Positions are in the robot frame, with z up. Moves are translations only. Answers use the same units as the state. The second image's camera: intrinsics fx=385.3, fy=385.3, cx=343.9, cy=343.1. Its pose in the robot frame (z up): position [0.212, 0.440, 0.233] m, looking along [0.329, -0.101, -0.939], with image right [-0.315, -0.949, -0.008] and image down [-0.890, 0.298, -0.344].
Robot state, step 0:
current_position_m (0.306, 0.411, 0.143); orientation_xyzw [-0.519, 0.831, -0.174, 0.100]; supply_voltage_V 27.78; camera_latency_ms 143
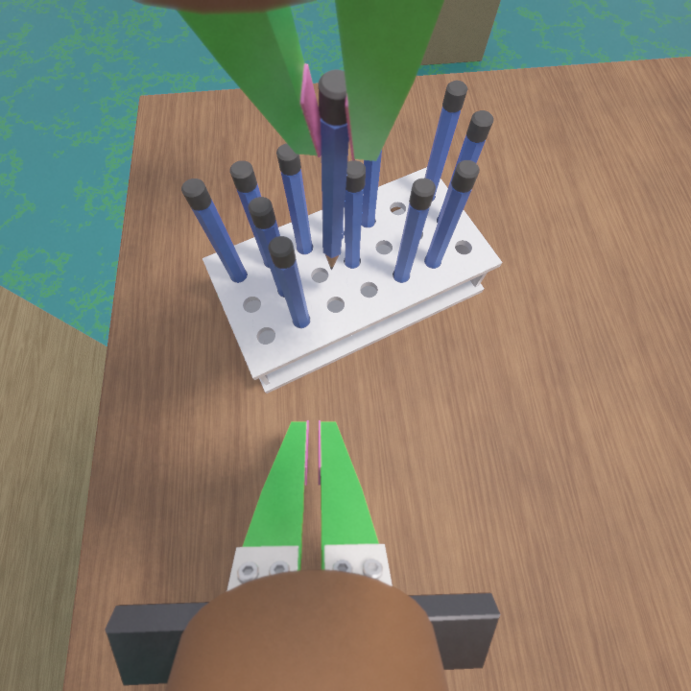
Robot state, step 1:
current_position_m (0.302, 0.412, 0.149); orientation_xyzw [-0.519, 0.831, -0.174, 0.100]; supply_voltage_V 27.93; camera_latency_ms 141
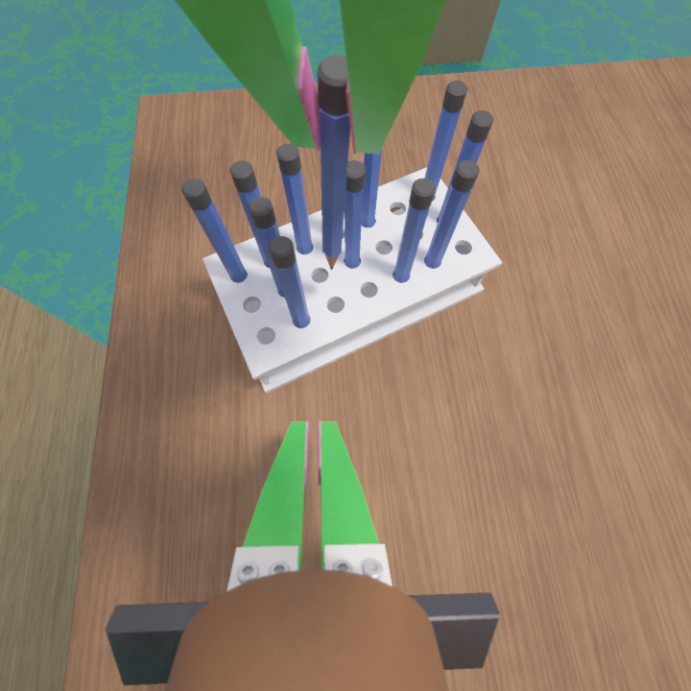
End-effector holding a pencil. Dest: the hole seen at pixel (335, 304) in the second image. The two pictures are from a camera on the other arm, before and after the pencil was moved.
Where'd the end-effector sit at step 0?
(0.306, 0.411, 0.143)
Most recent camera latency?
141 ms
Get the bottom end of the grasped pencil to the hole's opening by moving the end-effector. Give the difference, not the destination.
(-0.005, 0.000, -0.030)
